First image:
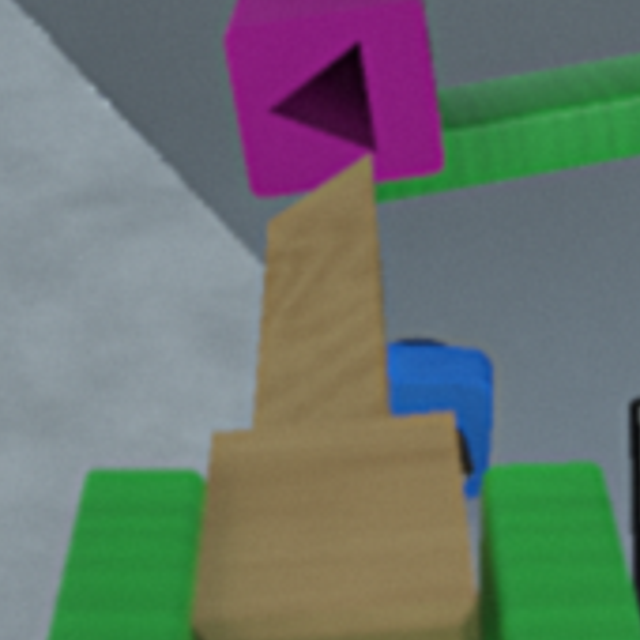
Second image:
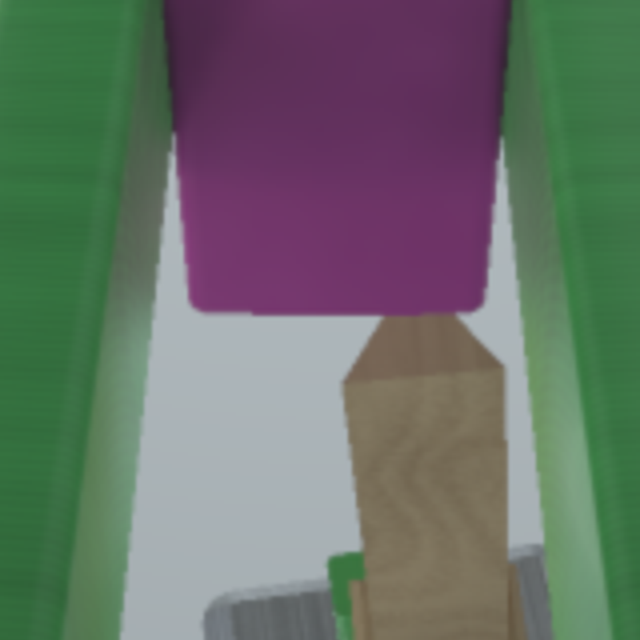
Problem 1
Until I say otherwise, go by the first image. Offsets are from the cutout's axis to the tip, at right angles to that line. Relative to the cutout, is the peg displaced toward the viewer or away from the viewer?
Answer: Away from the viewer
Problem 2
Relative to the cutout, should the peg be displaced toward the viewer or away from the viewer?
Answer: Toward the viewer
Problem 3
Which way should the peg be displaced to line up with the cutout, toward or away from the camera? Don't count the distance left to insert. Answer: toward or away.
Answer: toward
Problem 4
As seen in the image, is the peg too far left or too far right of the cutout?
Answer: Too far right
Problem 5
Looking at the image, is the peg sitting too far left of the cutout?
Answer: No
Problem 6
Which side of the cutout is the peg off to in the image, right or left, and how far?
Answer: Right, 1.4 mm
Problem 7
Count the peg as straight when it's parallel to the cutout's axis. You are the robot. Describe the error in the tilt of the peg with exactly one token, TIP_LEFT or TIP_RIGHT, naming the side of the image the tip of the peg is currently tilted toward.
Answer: TIP_LEFT
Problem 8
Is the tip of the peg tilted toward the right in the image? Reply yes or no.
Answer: no
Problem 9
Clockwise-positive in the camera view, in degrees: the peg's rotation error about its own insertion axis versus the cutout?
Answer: 3°
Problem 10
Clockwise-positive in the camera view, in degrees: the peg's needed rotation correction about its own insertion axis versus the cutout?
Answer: -3°
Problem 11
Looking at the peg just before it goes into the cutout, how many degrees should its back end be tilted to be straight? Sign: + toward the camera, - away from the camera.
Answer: +4°
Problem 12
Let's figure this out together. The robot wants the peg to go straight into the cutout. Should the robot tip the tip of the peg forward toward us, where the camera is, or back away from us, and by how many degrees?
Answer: Back away from us, 4 degrees.
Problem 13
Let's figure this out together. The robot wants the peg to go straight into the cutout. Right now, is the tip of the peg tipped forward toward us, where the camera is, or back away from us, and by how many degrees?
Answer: Forward toward us, 4 degrees.
